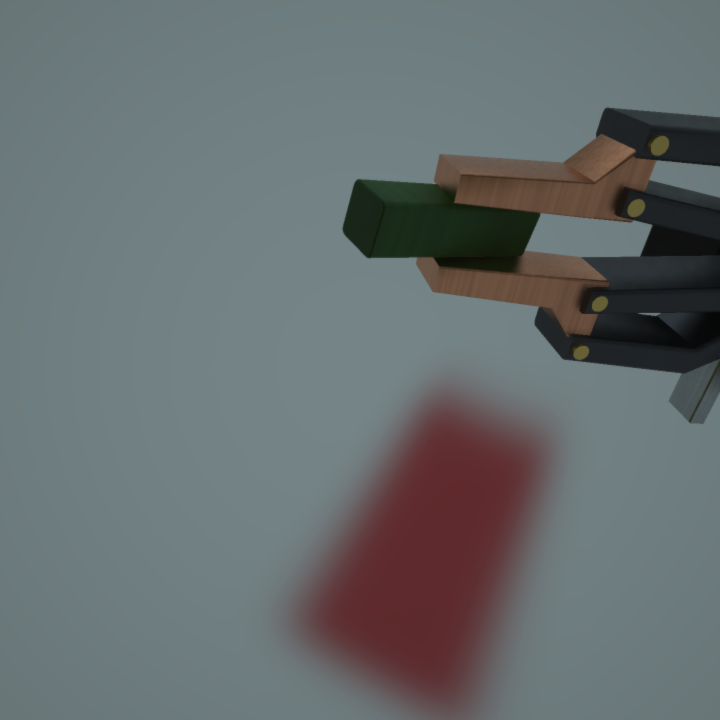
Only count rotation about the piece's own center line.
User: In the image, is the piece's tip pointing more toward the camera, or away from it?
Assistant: toward

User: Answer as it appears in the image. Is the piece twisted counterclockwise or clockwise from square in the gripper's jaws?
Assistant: clockwise

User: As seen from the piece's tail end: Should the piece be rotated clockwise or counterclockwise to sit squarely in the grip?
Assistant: clockwise

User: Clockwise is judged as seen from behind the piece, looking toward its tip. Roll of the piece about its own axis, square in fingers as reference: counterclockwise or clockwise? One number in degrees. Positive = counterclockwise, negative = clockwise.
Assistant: 7

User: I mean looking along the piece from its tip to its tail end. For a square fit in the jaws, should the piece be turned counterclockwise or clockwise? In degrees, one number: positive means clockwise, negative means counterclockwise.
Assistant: -7
